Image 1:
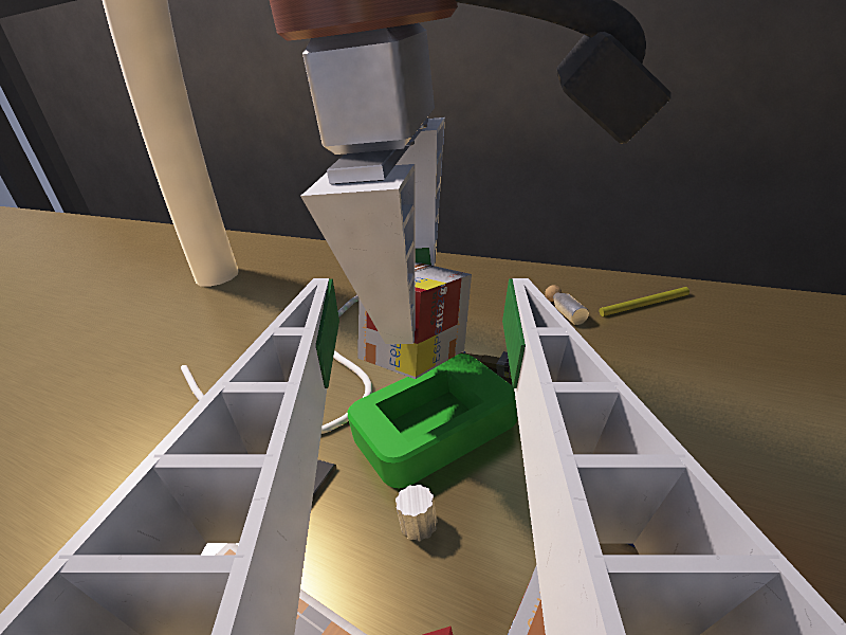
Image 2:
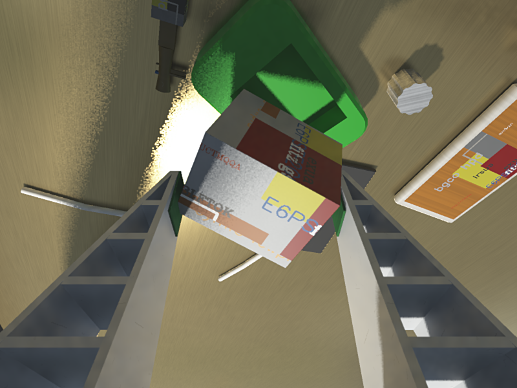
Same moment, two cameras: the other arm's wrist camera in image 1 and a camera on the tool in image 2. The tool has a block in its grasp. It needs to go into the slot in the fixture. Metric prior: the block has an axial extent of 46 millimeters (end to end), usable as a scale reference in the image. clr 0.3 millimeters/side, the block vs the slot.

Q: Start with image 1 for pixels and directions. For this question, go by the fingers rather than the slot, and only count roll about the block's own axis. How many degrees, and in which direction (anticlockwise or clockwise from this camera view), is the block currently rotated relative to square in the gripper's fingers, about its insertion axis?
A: 25°, clockwise
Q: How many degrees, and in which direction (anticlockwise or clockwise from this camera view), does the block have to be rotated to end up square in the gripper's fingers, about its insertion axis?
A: 25°, anticlockwise
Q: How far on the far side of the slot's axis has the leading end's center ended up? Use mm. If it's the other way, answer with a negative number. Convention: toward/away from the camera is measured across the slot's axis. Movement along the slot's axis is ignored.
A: 10.7
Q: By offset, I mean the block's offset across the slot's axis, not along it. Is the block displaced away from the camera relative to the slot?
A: Yes
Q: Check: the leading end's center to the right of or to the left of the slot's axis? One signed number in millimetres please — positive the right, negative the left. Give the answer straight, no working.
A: -4.8
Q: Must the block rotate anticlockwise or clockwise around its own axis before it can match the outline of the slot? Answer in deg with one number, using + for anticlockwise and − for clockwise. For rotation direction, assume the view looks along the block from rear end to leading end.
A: -25
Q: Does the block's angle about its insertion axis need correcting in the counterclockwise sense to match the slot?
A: No.
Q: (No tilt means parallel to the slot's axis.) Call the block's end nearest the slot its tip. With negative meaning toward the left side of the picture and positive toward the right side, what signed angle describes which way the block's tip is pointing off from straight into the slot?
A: -12°
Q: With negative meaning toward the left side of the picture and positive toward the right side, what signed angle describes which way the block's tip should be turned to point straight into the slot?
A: +12°
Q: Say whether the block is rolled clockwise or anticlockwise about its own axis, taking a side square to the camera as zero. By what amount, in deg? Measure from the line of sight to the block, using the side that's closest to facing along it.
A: clockwise, 34°
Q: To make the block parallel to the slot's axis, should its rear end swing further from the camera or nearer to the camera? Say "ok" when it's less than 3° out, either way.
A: nearer
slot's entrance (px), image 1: (429, 402)
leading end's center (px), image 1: (412, 354)
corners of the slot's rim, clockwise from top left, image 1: (375, 404), (446, 369), (484, 401), (408, 442)
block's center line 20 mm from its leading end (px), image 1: (414, 321)
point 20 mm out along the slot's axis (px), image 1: (424, 375)
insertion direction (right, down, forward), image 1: [0.12, 0.85, 0.51]
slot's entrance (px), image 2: (290, 107)
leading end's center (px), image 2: (274, 150)
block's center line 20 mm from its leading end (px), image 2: (265, 171)
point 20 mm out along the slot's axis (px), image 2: (293, 127)
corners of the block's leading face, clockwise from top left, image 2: (244, 88), (342, 144), (299, 201), (214, 155)
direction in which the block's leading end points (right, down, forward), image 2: [0.23, -0.57, 0.79]
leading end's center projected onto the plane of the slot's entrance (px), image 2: (272, 119)
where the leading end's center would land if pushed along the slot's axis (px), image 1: (419, 392)
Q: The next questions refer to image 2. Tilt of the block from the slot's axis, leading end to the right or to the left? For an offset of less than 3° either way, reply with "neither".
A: right
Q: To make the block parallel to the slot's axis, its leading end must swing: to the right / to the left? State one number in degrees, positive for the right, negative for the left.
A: -12
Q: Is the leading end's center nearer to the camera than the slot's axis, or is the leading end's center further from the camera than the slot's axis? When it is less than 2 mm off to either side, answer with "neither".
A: further
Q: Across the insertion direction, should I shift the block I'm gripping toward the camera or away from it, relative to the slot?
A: I should shift it toward the camera.
